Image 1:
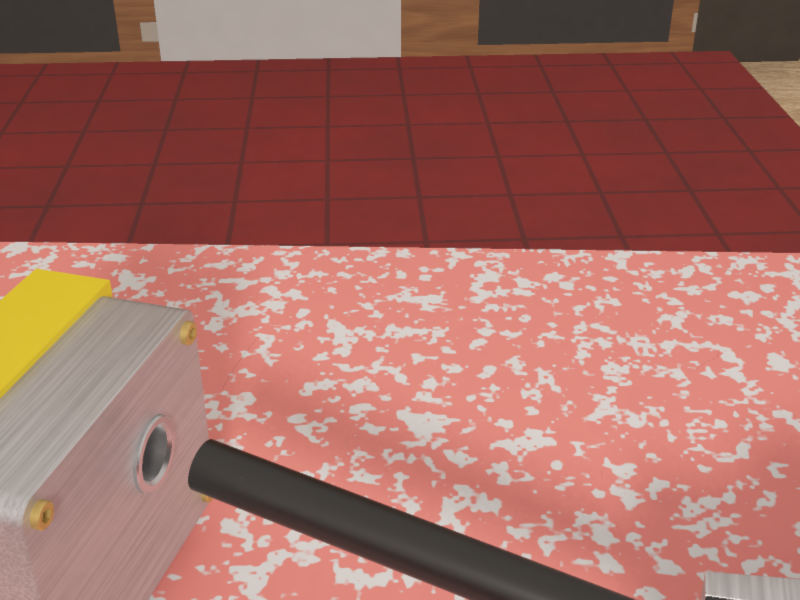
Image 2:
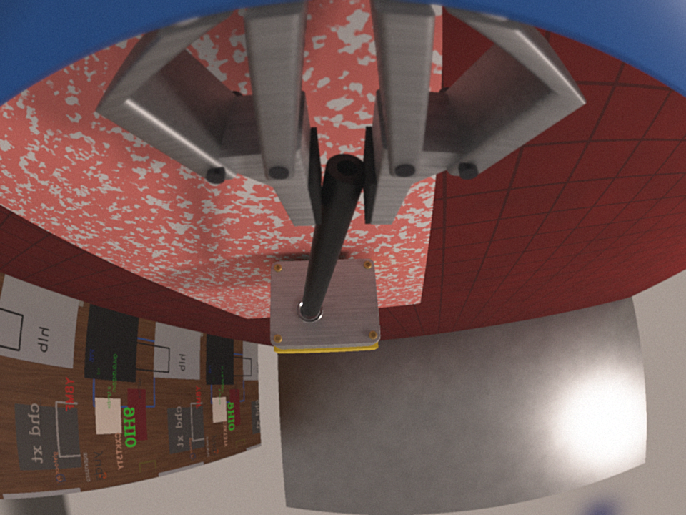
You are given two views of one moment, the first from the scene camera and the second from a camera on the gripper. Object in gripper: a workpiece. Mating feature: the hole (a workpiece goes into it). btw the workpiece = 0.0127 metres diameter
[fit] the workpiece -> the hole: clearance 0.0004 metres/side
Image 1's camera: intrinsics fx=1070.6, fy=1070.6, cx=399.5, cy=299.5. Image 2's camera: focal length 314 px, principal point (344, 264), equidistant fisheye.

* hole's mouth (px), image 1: (157, 454)
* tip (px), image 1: (202, 464)
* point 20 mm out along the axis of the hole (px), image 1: (234, 469)
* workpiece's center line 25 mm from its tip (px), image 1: (296, 500)
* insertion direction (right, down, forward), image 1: [-0.96, -0.15, 0.23]
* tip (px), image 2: (311, 307)
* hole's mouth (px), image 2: (309, 309)
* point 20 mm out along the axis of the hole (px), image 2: (307, 303)
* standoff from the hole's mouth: 12.8 mm
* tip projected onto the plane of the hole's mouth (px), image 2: (312, 311)
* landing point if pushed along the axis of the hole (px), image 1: (153, 454)
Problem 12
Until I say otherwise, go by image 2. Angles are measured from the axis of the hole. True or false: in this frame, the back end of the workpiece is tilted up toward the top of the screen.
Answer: True
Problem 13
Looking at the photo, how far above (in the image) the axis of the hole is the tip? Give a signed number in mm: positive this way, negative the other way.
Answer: -1.2
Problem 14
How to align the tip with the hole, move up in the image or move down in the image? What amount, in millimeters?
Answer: 1.2 mm up
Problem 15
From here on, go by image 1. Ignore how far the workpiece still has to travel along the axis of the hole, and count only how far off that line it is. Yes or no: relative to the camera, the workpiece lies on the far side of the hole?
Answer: No
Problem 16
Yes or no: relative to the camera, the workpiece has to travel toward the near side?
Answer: No
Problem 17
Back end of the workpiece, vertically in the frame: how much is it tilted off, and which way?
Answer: 9.1°, down
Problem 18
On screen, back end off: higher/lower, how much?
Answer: Lower, 9.1°
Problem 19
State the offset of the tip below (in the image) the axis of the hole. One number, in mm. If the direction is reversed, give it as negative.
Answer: 0.3
